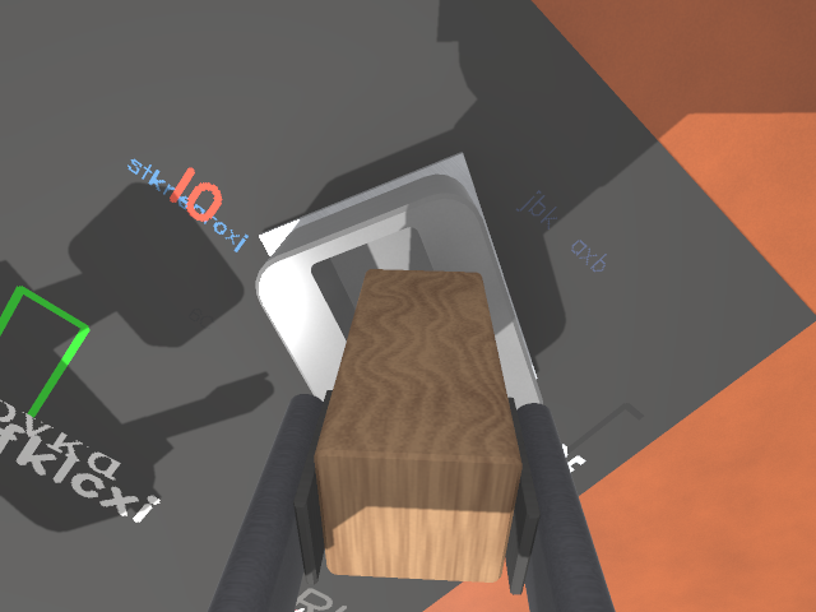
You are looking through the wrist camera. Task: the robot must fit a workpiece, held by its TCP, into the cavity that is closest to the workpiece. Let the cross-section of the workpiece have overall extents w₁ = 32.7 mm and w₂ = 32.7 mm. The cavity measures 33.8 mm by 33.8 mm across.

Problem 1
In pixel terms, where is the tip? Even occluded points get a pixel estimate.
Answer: (422, 319)
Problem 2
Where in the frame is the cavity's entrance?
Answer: (383, 295)
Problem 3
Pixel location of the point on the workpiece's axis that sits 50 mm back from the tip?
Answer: (417, 446)
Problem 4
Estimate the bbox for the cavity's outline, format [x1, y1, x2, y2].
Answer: [307, 224, 454, 358]
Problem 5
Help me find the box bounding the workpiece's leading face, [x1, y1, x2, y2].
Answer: [368, 270, 480, 364]
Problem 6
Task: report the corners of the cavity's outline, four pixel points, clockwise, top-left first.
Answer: (307, 266), (415, 224), (454, 323), (355, 358)
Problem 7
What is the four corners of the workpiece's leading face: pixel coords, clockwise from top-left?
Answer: (368, 270), (480, 273), (471, 364), (370, 360)
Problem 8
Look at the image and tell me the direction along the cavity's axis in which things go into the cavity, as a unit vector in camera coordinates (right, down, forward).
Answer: [0.00, -0.42, 0.91]
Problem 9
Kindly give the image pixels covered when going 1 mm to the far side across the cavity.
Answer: 3.0
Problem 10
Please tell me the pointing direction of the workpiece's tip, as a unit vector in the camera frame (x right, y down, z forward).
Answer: [0.04, -0.49, 0.87]
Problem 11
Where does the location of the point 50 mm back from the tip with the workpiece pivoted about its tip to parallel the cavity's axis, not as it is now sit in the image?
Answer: (430, 432)
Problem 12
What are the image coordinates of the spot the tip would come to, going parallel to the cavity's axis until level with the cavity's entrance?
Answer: (421, 311)
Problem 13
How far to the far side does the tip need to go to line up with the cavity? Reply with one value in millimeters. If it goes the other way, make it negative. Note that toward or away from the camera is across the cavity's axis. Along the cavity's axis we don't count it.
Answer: -5.2
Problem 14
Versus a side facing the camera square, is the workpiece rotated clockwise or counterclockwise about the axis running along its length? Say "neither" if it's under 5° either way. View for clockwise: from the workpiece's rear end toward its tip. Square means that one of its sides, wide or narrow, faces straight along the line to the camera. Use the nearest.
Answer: neither
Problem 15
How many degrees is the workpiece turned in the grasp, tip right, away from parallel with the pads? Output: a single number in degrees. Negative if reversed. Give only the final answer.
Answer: 0.0
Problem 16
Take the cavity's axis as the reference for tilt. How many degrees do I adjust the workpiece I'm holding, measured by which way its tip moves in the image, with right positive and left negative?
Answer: -2.7°
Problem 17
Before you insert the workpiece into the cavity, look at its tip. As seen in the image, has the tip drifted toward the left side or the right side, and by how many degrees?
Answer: The right side, 2.7 degrees
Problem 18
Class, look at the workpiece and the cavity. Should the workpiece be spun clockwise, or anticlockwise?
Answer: anticlockwise
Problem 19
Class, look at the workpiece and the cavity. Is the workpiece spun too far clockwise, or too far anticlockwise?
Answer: clockwise
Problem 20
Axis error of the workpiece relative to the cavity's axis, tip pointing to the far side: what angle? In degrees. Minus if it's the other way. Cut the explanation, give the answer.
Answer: -4.5
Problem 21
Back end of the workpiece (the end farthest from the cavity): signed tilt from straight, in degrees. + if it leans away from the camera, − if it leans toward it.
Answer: 4.5°
